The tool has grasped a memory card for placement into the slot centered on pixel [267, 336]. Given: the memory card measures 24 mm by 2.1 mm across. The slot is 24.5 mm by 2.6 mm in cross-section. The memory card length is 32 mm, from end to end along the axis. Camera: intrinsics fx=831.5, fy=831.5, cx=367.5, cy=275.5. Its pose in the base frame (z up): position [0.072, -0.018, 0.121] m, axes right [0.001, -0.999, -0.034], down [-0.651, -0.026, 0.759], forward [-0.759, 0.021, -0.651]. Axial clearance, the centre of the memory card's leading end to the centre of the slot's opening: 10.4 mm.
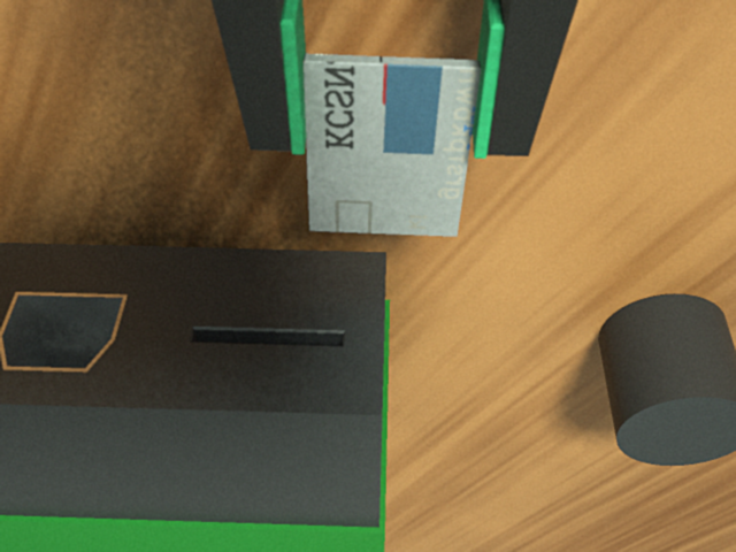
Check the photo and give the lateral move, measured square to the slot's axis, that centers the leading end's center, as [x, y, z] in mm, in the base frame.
[0.0, 18.4, 14.6]
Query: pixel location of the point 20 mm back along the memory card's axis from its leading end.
(388, 131)
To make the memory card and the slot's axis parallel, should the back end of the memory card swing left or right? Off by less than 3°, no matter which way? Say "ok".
ok
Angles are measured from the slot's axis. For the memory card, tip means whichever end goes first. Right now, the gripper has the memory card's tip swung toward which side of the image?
Left
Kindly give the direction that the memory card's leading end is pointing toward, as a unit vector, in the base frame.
[-1.00, 0.02, 0.04]
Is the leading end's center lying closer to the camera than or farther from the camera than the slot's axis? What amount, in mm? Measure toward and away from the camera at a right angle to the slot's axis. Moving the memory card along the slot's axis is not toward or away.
12.5 mm farther
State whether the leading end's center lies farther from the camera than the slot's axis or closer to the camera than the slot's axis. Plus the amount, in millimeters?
12.5 mm farther
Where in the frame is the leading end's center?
(383, 230)
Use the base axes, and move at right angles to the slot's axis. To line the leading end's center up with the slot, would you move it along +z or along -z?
+z
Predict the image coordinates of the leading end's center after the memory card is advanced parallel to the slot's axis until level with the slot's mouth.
(382, 271)
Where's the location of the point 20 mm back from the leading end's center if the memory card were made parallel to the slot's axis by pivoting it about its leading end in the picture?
(385, 134)
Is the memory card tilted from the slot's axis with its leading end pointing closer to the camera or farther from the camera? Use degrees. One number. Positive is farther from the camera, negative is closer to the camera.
-2
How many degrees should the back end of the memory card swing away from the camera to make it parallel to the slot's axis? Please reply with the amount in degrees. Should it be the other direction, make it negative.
-2
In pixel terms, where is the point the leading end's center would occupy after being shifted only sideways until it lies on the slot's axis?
(261, 296)
